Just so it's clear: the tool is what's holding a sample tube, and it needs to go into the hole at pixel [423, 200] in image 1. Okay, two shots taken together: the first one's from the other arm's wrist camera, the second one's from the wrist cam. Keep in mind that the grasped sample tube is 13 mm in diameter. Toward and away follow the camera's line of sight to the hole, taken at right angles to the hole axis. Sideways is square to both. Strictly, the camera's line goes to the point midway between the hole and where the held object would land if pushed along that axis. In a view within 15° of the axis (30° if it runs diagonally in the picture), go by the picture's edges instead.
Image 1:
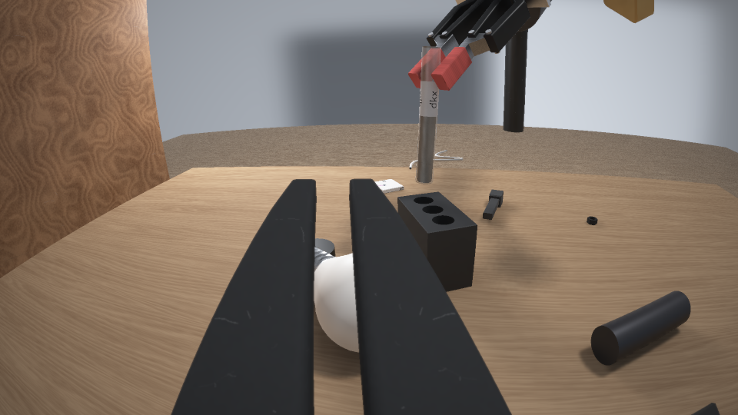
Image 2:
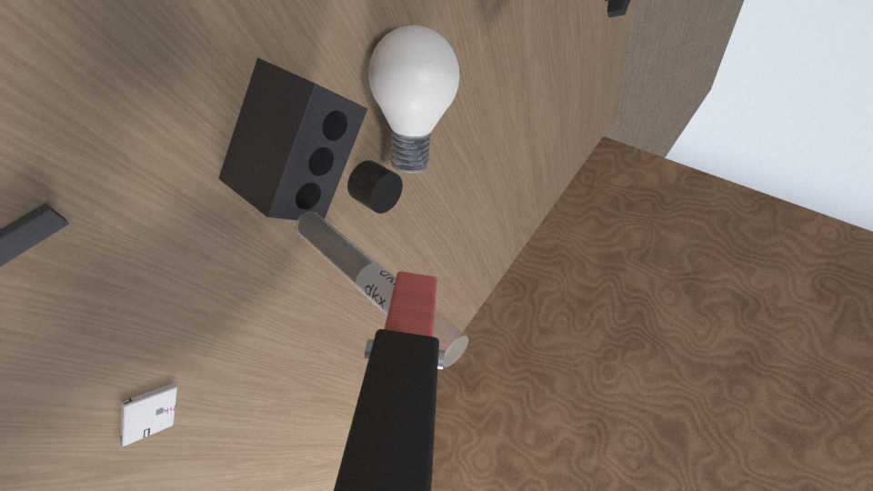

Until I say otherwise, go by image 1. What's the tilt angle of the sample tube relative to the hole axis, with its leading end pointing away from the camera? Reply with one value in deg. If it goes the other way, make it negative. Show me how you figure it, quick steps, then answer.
If it were straight, the sample tube would be seen about 71° from end-on
It's seen about 74° from end-on
Its rear end leans 74 - 71 = 3° farther from the camera, so its leading end points closer to the camera
So: -3
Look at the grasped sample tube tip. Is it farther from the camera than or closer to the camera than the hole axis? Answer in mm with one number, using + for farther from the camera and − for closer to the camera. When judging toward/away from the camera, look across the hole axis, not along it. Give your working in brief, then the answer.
Image 1: leading end at [424, 182], hole at [423, 200]
Image 2: leading end at [307, 223], hole at [308, 196]
Let g be the gap along the axis, d the offset away from image 1's camera, and s the offset to the right in image 1
s ≈ 0.4 mm
In image 1 it looks 13.4 mm out along the axis: 0.93 g + 0.37 d = 13.4
In image 2 it looks 10.8 mm across the axis (down is positive): 1.0 d - 0.02 s = 10.8
Solving: g = 10.1 mm, d = 10.8 mm
So: 10.8
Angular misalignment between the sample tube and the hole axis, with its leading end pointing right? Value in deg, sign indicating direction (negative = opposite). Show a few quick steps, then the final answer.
Leading end at [424, 182]
50 mm back along its center line: [428, 114]
If it were straight, that would be at [423, 114]
The difference has a component of 5.2 px right
At about 1.42 px/mm, that's 5.2 / 1.42 = 3.7 mm
Its rear end leans asin(3.7 / 50) = 4° that way, so its leading end points left
So: -4
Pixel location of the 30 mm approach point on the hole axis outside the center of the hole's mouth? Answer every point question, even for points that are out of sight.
[423, 160]
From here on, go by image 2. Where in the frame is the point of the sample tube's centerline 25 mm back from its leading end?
[336, 248]
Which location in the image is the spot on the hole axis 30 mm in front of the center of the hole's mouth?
[347, 223]
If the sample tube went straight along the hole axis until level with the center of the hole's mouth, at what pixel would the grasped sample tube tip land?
[294, 213]
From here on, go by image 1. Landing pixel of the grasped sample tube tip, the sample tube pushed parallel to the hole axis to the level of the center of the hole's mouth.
[424, 195]
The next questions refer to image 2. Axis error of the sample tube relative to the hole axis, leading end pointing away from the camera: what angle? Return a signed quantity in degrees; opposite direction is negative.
4
